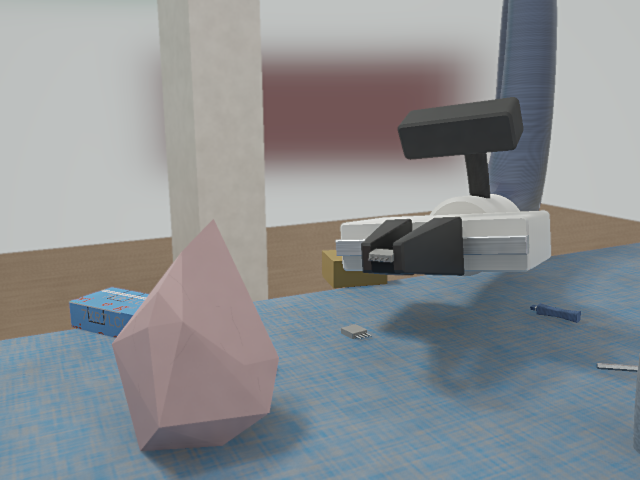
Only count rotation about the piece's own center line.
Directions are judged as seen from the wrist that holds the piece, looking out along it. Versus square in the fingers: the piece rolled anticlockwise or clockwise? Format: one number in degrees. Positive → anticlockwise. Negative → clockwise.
7

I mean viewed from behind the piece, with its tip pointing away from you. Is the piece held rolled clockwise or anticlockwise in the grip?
anticlockwise

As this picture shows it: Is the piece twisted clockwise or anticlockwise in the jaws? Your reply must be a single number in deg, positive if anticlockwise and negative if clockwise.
-7

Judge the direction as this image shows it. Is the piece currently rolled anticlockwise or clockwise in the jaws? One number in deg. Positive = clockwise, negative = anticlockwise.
7
